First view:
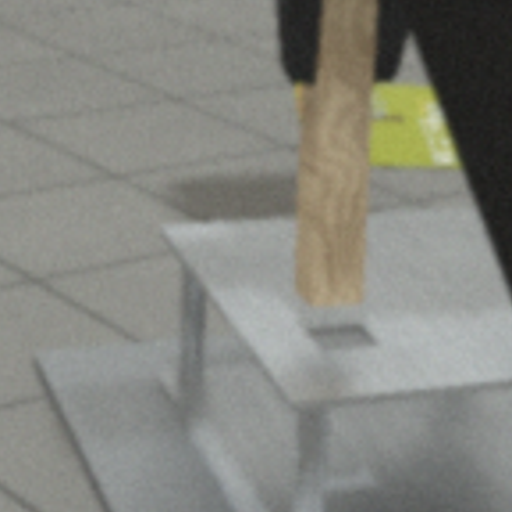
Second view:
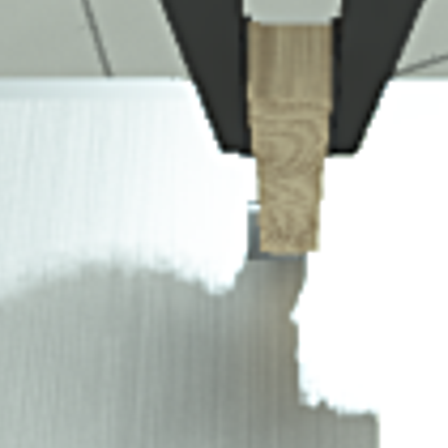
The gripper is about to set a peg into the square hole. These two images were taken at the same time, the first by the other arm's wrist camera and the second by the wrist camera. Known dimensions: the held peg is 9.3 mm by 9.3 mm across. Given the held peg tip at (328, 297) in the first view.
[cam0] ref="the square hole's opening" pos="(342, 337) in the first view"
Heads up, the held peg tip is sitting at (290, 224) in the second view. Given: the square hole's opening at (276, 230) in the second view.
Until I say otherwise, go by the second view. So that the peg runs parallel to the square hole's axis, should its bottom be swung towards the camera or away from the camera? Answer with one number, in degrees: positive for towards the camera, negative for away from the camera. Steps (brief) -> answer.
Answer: If it were straight, the peg would be seen about 20° from end-on
It's seen about 16° from end-on
Its top leans 20 - 16 = 4° towards the camera, so its bottom points away from the camera
So: 4

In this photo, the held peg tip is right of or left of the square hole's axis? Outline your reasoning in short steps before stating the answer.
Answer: Bottom at (290, 224), square hole at (276, 230)
Gap along the axis ≈ 6.8 mm
Pushed straight in, it lands at (290, 238)
Its miss has a component of 14.5 px right
Scale that way ≈ 6.01 px/mm
Offset = 14.5 / 6.01 = 2.4 mm
So: Right

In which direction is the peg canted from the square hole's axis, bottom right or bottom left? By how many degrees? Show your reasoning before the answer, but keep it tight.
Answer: Bottom at (290, 224)
50 mm back along its center line: (290, 110)
If it were straight, that would be at (292, 88)
The difference has a component of 2.2 px left
At about 7.95 px/mm, that's 2.2 / 7.95 = 0.3 mm
Its top leans asin(0.3 / 50) = 0° that way
So: 0 degrees

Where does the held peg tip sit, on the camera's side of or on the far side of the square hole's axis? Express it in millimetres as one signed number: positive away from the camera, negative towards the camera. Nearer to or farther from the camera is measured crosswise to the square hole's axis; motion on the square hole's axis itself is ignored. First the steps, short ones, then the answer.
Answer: The second view: bottom at (290, 224), square hole at (276, 230)
The first view: bottom at (328, 297), square hole at (342, 337)
Let g be the gap along the axis, d the offset away from the second view's camera, and s the offset to the right in the second view
s ≈ 2.4 mm
In the second view it looks 0.8 mm out along the axis: 0.33 g + 0.94 d - 0.02 s = 0.8
In the first view it looks 6.6 mm out along the axis: 0.93 g - 0.35 d - 0.13 s = 6.6
Solving: g = 6.9 mm, d = -1.5 mm
So: -1.5

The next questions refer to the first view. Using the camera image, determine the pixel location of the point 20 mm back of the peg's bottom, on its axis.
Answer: (333, 182)

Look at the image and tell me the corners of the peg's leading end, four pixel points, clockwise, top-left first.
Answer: (294, 290), (346, 287), (363, 303), (310, 307)

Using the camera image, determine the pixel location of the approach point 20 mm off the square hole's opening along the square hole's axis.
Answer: (349, 225)

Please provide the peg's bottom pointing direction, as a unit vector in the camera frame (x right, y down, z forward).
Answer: [-0.07, 0.97, 0.22]

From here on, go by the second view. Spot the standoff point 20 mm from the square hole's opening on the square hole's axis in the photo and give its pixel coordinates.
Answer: (275, 185)

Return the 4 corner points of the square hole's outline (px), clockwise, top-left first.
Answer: (246, 201), (306, 201), (306, 259), (245, 259)

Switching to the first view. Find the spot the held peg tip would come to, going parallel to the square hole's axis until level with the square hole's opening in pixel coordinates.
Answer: (326, 334)

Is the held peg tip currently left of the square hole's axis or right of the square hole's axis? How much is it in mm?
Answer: 2.8 mm left

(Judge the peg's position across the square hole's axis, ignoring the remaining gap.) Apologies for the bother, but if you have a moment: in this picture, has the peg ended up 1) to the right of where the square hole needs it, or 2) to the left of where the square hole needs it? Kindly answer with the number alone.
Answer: 2

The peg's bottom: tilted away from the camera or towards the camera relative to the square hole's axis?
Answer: Towards

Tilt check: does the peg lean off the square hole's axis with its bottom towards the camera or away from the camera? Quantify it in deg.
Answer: 3 degrees towards
